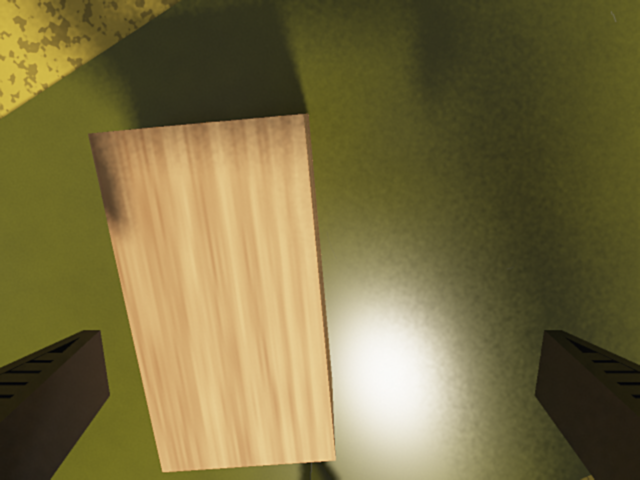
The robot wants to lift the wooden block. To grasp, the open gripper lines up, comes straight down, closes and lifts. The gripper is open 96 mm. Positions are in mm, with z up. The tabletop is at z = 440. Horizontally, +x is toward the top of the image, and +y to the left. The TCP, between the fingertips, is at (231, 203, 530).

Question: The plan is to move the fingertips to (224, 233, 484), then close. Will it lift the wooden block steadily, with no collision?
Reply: Yes

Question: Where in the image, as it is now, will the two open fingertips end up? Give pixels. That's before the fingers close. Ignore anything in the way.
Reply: (82, 305) and (378, 304)

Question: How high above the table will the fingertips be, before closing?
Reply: 44 mm

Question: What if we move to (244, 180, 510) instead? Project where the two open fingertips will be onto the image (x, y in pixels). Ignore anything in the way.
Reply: (225, 278) and (601, 277)

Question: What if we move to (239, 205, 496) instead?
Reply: (150, 275) and (482, 275)

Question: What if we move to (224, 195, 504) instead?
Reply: (181, 333) and (523, 333)

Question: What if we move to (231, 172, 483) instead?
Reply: (269, 285) and (568, 285)
